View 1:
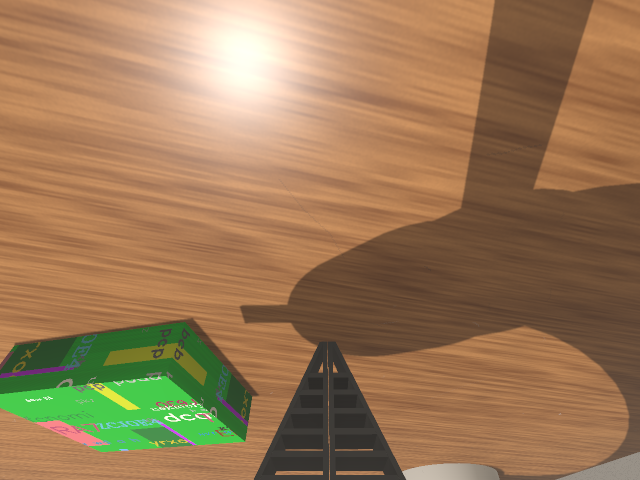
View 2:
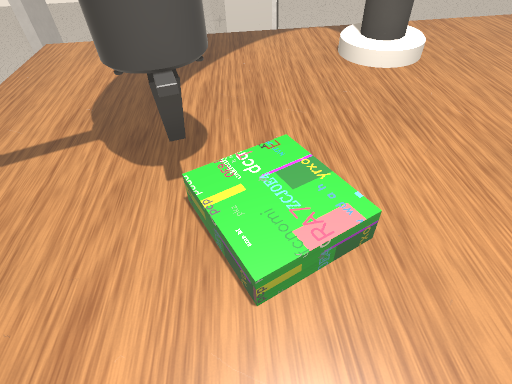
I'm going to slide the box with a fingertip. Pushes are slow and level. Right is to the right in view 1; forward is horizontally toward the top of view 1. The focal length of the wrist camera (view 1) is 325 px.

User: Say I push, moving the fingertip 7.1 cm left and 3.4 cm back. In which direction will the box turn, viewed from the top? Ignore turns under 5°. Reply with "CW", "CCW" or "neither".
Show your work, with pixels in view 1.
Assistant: The push goes from (327, 349) to (168, 388).
In view 1, it goes mostly left.
The center of mass is at (137, 396).
The push's line passes through the center of mass.
Pushing left, through the center of mass, slides it with almost no turn.
Answer: neither
